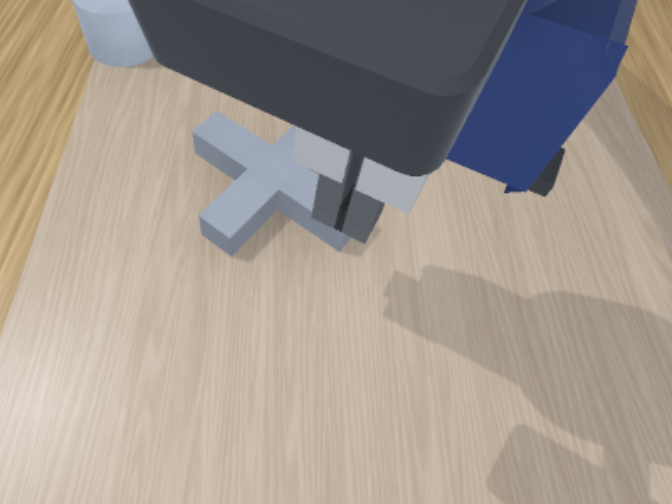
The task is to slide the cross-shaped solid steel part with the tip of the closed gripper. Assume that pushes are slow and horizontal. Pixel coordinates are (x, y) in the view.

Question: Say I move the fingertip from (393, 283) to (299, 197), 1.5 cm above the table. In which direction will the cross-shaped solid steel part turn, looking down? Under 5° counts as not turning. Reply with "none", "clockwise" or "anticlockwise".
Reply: none
